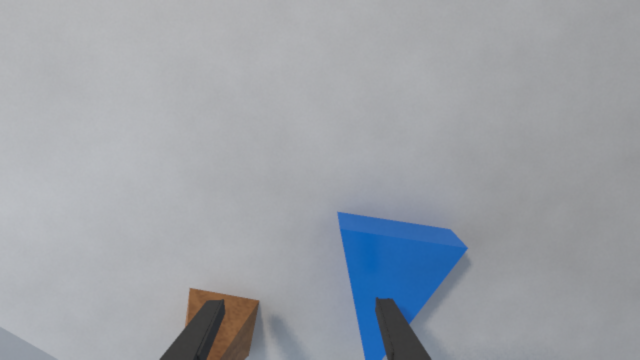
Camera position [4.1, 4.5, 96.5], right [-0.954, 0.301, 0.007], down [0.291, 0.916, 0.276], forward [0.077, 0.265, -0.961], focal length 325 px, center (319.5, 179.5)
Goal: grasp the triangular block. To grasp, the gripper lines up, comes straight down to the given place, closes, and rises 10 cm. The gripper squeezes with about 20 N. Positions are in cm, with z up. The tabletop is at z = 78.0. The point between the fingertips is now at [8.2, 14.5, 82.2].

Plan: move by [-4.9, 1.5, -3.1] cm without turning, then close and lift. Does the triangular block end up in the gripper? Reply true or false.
true

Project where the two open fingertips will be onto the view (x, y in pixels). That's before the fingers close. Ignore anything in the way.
[323, 271] and [450, 269]

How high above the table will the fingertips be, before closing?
1.1 cm

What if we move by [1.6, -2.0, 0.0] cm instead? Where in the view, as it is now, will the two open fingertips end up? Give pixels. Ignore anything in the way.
[180, 280] and [334, 279]
